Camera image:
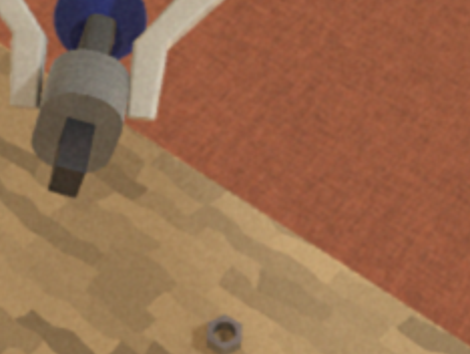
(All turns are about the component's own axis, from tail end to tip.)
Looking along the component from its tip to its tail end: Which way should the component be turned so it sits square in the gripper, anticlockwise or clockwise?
Anticlockwise

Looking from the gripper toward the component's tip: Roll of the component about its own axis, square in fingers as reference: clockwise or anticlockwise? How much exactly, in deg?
15° anticlockwise

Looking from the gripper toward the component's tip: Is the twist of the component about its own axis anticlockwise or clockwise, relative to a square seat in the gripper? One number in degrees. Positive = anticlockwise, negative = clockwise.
15
